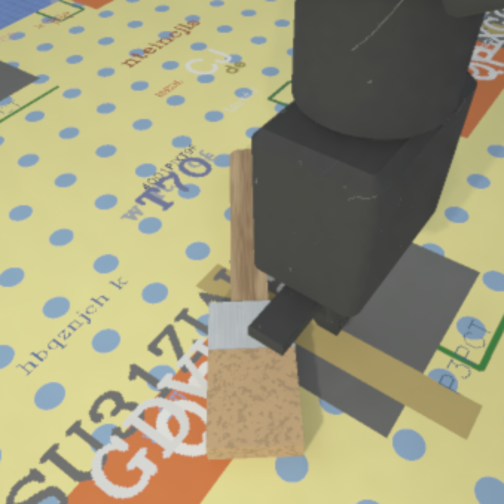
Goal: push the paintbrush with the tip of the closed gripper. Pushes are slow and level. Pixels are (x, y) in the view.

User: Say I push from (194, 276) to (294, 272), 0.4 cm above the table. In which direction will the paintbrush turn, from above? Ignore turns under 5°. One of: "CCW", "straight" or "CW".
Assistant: CW
